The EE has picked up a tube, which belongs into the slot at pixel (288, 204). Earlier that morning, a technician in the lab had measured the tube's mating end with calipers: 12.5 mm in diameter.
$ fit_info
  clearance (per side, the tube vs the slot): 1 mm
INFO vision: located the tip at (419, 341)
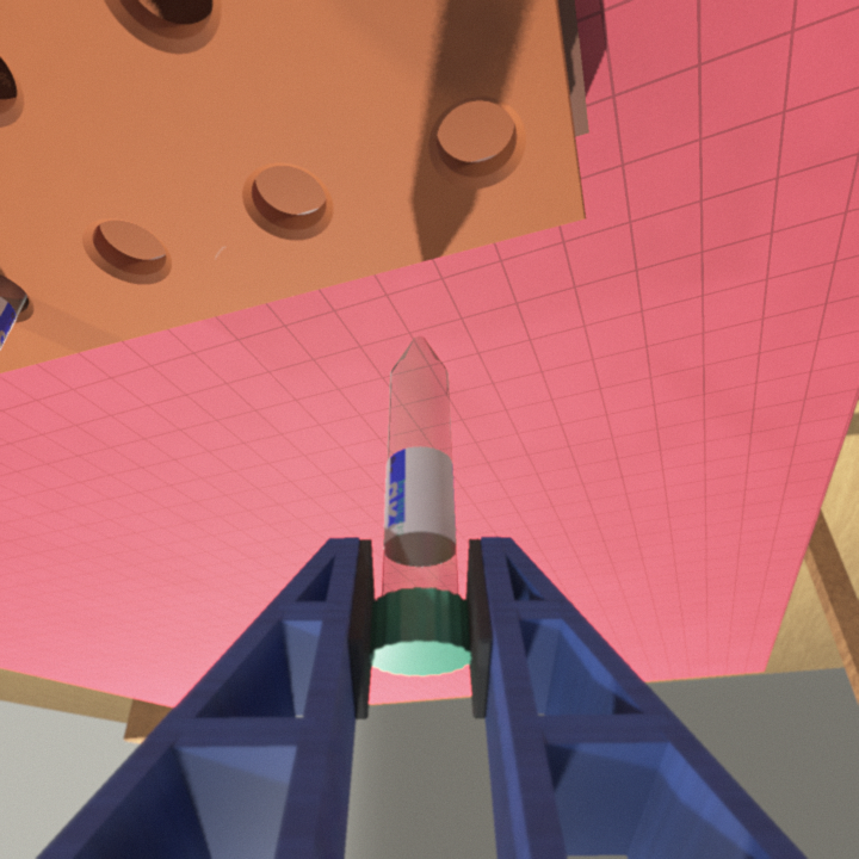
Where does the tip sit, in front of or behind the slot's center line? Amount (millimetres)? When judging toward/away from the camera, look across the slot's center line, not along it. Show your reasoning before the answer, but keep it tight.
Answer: Tip at (419, 341), slot at (288, 204)
Gap along the axis ≈ 10.8 mm
Pushed straight in, it lands at (419, 306)
Its miss has a component of 86.0 px away from the viewer
Scale that way ≈ 3.64 px/mm
Offset = 86.0 / 3.64 = 23.6 mm
Answer: behind, 23.6 mm
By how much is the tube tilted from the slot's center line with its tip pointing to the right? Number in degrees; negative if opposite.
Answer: 1
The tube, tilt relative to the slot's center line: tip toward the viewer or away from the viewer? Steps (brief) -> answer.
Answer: If it were straight, the tube would be seen about 48° from end-on
It's seen about 42° from end-on
Its tail end leans 48 - 42 = 6° toward the viewer, so its tip points away from the viewer
Answer: away
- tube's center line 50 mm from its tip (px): (420, 539)
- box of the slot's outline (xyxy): [250, 170, 325, 234]
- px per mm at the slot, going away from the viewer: 4.4
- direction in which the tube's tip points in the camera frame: [-0.01, -0.77, 0.63]
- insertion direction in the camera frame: [-0.01, -0.83, 0.56]
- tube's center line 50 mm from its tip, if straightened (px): (419, 551)
